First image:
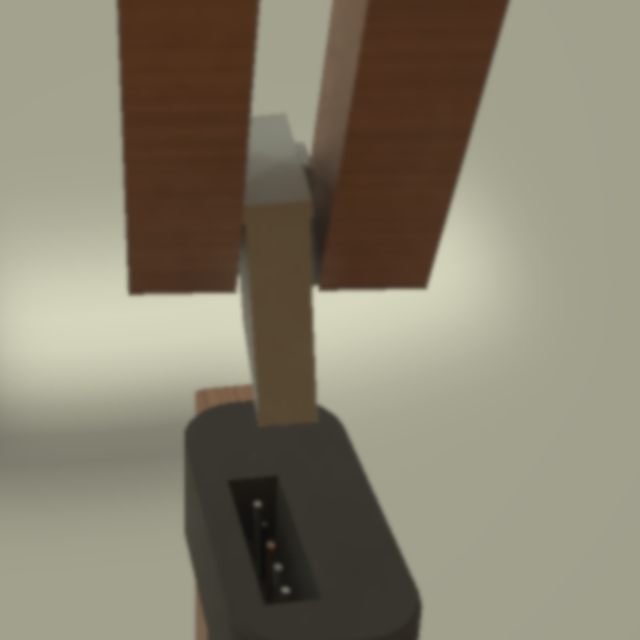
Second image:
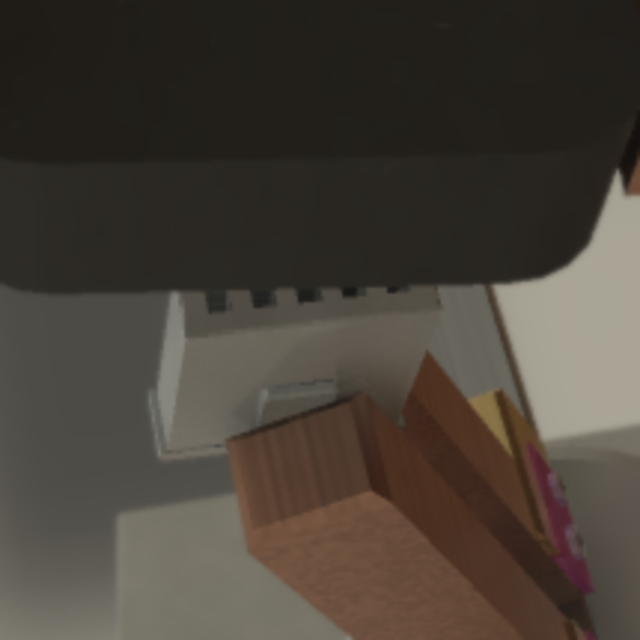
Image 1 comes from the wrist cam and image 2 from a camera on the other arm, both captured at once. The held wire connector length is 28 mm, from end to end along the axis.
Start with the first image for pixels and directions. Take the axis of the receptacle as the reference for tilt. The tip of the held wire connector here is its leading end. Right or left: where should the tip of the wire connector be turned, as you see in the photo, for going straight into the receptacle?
left
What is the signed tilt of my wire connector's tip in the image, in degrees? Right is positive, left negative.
4°
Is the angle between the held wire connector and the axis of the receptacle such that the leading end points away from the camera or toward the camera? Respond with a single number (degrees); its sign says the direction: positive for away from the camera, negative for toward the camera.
-1
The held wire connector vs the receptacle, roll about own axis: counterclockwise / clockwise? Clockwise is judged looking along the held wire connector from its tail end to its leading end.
Clockwise
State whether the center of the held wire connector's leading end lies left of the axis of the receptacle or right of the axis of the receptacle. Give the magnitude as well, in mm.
0 mm
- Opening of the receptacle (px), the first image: [271, 536]
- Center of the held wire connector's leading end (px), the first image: [277, 369]
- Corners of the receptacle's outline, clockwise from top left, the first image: [226, 480], [277, 475], [321, 599], [264, 605]
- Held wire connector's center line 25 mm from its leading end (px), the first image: [267, 180]
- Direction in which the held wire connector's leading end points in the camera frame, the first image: [0.09, 0.90, 0.43]
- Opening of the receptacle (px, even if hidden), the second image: [331, 124]
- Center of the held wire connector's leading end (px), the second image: [308, 291]
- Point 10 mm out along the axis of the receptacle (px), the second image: [321, 194]
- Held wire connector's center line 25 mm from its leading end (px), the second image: [277, 403]
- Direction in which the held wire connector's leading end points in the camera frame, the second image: [0.03, -0.54, -0.84]
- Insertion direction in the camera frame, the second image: [-0.01, -0.60, -0.80]
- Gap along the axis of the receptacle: 26 mm
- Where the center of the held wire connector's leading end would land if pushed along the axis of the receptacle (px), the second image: [333, 125]
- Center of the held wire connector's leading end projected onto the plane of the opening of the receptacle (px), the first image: [271, 536]
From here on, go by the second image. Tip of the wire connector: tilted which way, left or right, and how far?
3° to the right
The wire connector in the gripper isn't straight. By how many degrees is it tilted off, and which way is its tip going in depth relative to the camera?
3°, tip toward the camera
